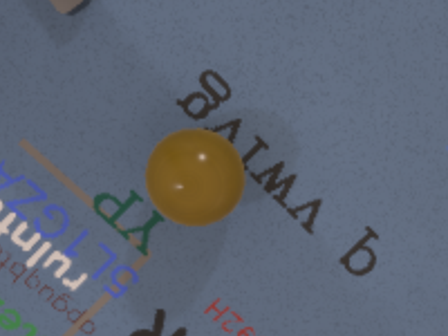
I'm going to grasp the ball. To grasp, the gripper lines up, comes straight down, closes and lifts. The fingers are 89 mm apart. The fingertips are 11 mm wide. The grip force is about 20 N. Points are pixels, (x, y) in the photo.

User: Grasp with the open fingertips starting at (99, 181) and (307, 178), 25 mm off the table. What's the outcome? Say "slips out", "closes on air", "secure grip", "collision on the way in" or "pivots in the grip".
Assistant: secure grip
